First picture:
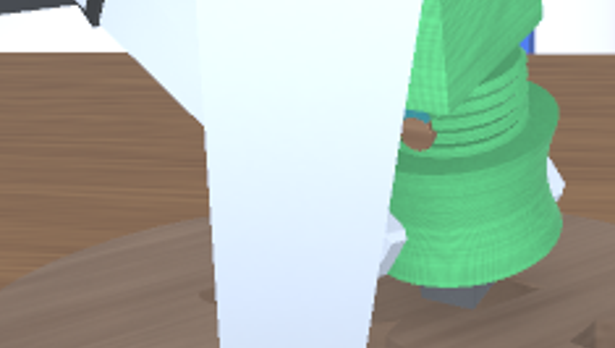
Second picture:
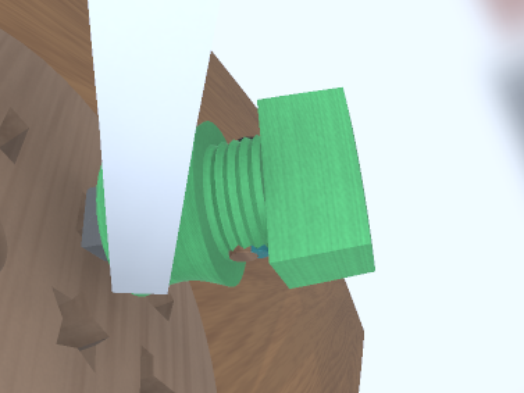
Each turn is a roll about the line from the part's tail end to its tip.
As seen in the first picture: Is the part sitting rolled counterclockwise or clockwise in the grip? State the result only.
counterclockwise

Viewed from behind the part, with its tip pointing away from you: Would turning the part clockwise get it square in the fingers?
yes

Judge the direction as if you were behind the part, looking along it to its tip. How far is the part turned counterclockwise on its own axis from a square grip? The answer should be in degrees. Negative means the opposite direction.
21.6
